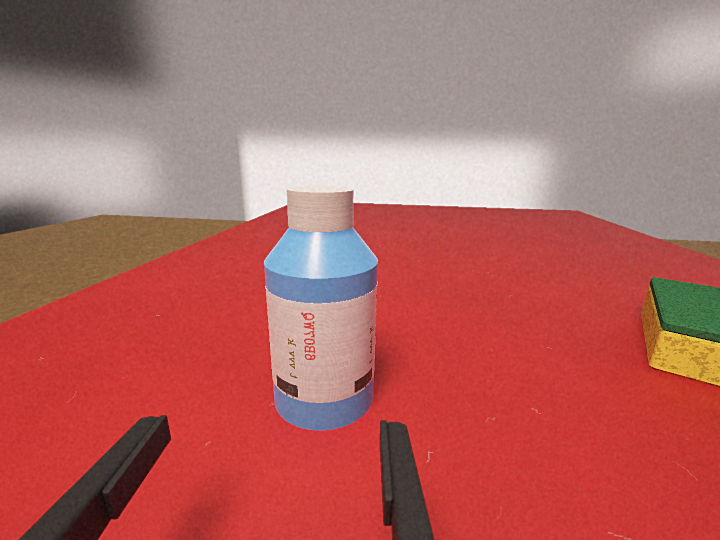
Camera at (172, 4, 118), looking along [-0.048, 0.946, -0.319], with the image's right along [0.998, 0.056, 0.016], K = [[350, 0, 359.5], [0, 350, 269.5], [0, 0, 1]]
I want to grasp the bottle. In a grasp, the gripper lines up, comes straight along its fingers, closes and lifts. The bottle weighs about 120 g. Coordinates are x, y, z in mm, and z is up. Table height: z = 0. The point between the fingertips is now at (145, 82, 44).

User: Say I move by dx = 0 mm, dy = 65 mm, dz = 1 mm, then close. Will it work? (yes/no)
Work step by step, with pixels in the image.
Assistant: Open fingertips: (251, 318) and (380, 321)
Their height above the table: 45 mm
Way in: clear.
The fingers overlap it by 19 mm from their tips.
Width at the pads: 47 mm
Once gripped, the pads press on it about 15° from head-on.
Weight: about 120 g
Center of mass: (322, 316)
The pads can hold that.
Answer: yes
